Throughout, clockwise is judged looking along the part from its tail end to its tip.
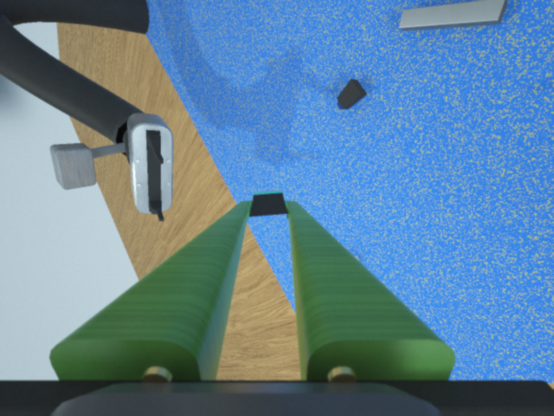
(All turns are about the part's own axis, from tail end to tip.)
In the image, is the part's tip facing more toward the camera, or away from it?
Away

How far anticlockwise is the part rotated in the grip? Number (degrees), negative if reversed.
4
